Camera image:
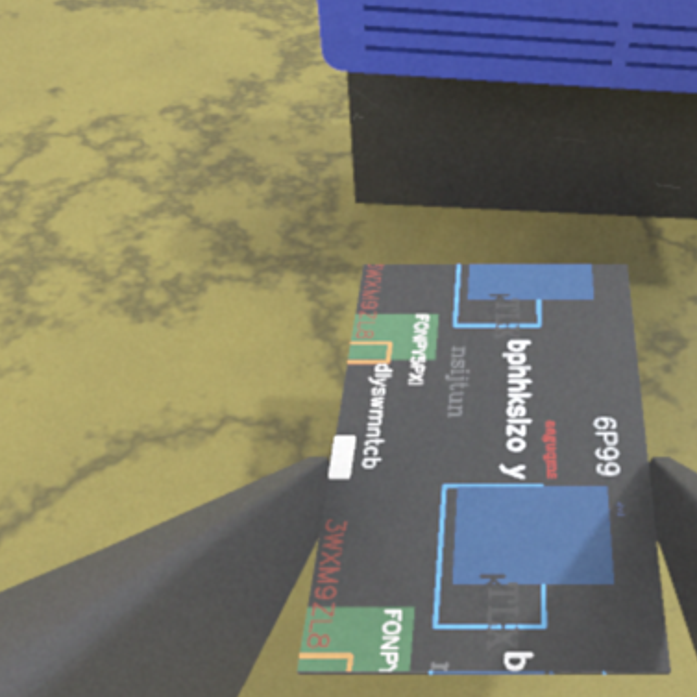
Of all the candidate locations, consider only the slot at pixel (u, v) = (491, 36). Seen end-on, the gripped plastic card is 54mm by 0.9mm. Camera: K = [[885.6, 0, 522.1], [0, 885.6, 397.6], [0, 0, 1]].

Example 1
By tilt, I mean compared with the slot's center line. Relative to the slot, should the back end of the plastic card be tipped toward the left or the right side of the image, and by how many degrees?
Toward the right side, 2 degrees
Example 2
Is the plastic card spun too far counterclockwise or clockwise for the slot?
Counterclockwise
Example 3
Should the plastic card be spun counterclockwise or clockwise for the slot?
Clockwise
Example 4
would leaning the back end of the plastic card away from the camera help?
no
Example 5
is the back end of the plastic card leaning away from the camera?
yes
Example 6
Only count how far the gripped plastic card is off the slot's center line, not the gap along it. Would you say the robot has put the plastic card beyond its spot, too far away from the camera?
Yes
